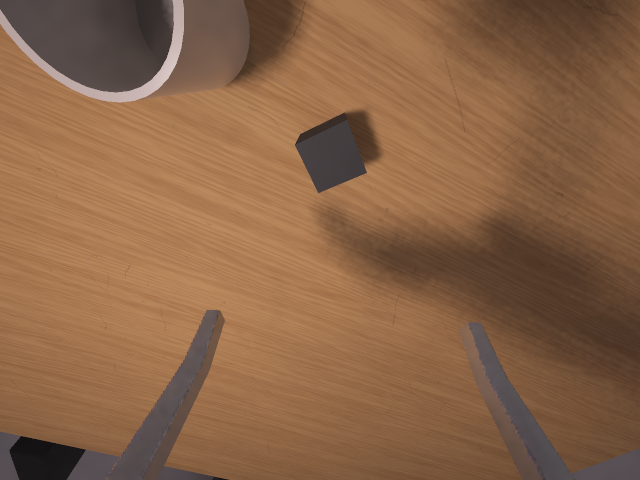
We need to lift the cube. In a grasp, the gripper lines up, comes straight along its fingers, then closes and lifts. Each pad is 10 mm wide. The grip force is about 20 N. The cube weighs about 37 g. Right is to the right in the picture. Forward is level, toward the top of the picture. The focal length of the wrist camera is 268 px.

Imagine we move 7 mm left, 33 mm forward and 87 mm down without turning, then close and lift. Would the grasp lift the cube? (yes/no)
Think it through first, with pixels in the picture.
Open fingertips: (247, 180) and (410, 187)
Their height above the table: 33 mm
Way in: clear.
The fingers overlap it by 3 mm from their tips.
They meet a corner or a slope.
That's too steep for friction to hold.
Answer: no
